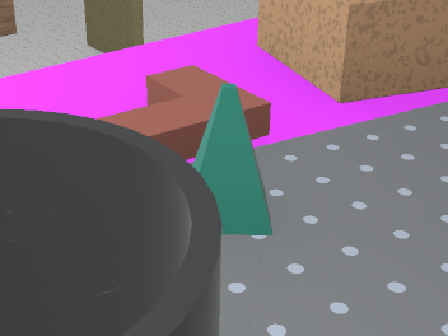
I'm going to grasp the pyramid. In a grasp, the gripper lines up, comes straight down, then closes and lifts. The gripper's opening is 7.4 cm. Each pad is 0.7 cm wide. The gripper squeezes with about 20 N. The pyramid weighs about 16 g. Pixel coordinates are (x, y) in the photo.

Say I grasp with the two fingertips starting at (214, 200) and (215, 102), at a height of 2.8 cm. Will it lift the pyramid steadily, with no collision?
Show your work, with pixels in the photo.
Way in: clear.
The fingers overlap it by 2.0 cm from their tips.
Width at the pads: 1.4 cm
Once gripped, the pads press on it about 15° from head-on.
Weight: about 16 g
Center of mass: (226, 177), 0.4 cm horizontally from the middle of where it's gripped
The pads can hold that.
Answer: Yes
